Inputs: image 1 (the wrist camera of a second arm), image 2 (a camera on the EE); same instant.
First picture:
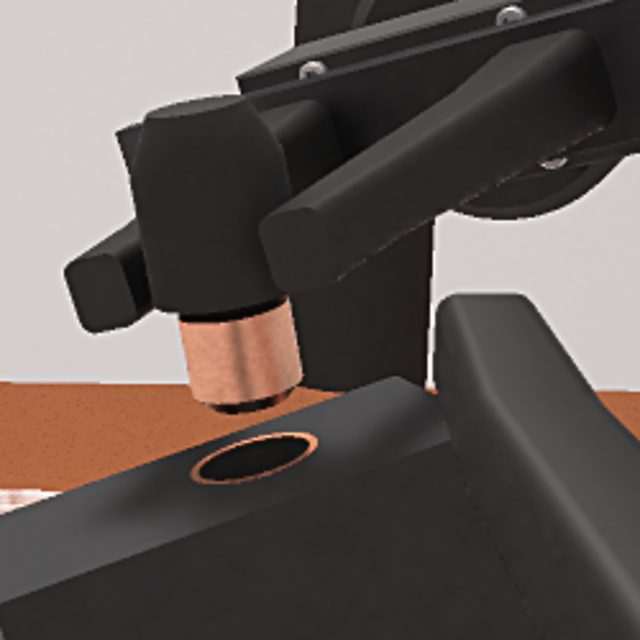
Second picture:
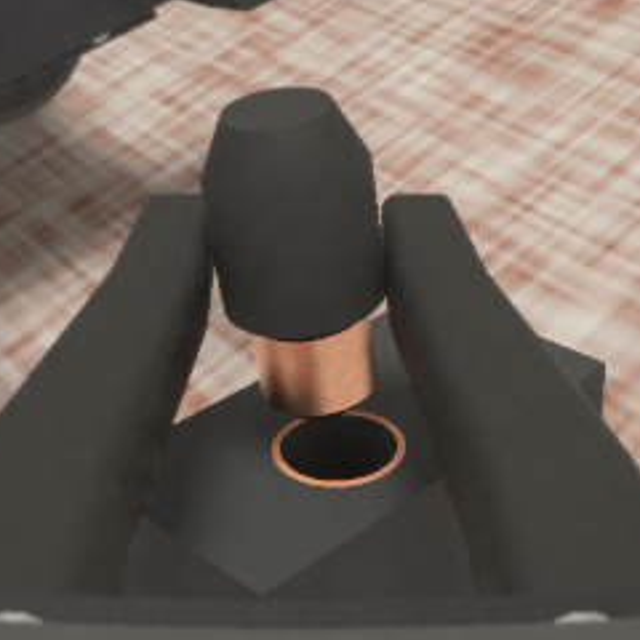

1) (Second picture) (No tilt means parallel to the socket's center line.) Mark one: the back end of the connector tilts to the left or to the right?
left
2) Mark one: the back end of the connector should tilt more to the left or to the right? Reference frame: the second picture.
right
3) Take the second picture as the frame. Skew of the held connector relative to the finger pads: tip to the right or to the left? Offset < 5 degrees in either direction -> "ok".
Right
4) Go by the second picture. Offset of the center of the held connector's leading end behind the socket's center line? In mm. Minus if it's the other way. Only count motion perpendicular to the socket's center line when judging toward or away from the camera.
0.1
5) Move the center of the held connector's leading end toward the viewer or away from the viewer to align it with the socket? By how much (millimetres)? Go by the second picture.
0.1 mm toward
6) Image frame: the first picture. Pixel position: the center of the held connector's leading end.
[250, 400]
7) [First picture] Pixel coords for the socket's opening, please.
[253, 458]
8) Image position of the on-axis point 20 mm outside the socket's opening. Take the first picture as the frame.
[211, 304]
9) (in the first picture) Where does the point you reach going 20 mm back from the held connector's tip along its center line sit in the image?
[220, 242]
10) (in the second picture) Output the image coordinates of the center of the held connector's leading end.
[321, 396]
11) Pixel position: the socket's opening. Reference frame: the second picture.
[338, 447]
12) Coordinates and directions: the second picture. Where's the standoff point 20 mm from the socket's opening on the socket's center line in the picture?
[332, 303]
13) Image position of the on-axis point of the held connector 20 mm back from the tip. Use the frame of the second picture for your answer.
[298, 248]
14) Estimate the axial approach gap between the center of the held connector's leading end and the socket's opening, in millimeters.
7.4
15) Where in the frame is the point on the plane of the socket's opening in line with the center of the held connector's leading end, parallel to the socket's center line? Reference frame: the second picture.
[323, 447]
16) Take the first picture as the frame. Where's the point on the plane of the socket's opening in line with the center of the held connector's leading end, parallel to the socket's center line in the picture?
[266, 457]
